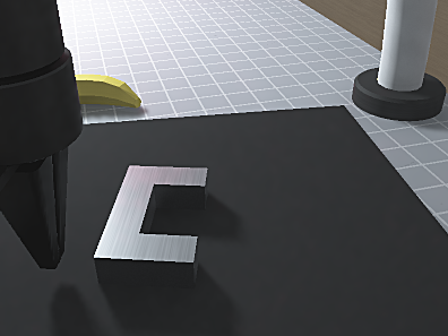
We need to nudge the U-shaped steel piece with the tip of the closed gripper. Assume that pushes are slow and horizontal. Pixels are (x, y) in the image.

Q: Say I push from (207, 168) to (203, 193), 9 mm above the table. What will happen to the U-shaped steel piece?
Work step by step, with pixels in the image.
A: In the image, it goes mostly down.
The center of mass is at (150, 219).
The push's line passes right of the center of mass.
Pushing down, right of the center of mass, turns it clockwise.
Answer: It slides, and turns clockwise by about 10° (seen from above).
